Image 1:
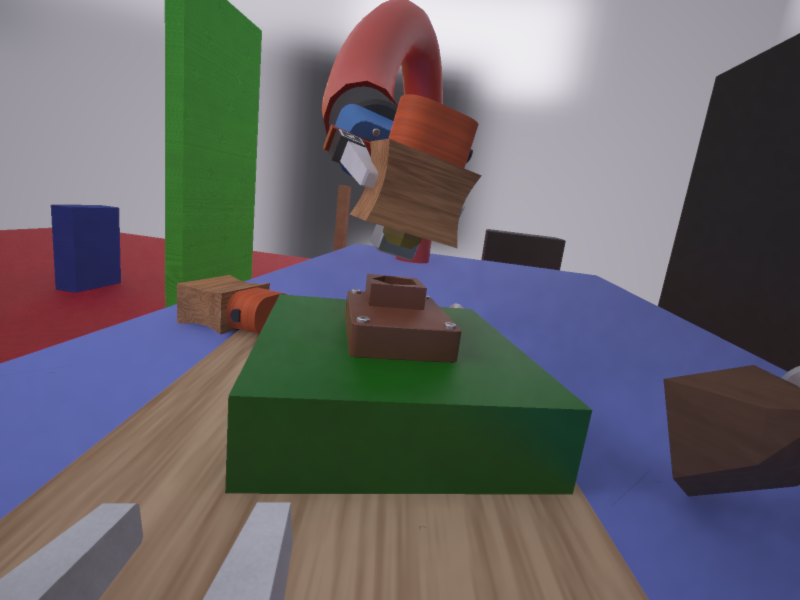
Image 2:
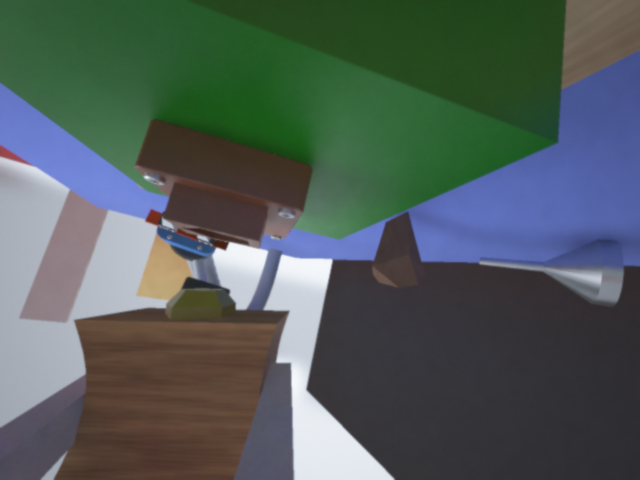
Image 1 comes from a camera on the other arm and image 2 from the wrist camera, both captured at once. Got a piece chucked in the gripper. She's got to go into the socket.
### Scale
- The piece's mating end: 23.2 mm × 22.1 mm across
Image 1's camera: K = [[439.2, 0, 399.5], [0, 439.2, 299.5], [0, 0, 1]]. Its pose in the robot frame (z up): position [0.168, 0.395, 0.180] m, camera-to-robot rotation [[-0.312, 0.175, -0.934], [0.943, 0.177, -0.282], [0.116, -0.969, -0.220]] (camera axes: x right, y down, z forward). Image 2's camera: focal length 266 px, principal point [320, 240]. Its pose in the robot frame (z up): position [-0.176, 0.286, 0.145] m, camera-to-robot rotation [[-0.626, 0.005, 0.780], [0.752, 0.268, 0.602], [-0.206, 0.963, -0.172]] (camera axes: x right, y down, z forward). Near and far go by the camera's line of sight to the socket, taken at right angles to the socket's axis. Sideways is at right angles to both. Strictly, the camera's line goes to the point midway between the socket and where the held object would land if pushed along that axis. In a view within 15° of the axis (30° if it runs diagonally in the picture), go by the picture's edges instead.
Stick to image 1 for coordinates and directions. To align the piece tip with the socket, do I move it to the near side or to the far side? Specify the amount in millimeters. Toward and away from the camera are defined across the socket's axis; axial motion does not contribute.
Hard to tell from this view: probably between 10.0 mm to the near side and 4.0 mm to the far side. I'd look again from closer, or from another side.
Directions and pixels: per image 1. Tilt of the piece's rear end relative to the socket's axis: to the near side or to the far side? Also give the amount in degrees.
2 degrees to the far side
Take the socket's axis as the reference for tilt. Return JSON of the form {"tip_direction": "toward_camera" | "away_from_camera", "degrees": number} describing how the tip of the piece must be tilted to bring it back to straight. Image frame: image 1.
{"tip_direction": "away_from_camera", "degrees": 2}
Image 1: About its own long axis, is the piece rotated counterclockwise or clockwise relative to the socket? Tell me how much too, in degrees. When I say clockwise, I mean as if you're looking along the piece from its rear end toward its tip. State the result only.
13 degrees counterclockwise
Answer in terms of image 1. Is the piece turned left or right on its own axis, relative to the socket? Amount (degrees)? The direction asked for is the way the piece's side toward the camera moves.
13 degrees right
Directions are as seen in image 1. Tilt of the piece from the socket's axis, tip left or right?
left
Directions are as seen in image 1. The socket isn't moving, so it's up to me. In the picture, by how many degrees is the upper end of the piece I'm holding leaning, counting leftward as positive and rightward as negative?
-11°
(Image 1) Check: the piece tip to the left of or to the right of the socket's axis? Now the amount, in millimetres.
0.5 mm left
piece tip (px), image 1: [398, 245]
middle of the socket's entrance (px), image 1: [395, 280]
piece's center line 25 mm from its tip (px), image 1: [411, 203]
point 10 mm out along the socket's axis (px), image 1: [397, 263]
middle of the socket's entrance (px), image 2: [219, 236]
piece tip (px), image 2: [202, 289]
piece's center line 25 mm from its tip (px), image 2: [196, 365]
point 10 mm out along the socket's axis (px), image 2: [212, 262]
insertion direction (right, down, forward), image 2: [0.21, -0.96, 0.17]
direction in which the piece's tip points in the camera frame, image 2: [0.02, -0.99, 0.14]
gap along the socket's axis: 20.0 mm
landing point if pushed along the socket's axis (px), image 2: [218, 234]
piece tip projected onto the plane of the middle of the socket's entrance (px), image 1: [394, 278]
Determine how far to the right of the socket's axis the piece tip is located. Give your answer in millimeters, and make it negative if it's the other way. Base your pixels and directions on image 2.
-0.6
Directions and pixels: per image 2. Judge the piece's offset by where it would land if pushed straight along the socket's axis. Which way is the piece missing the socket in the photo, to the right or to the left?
It's missing it to the left.
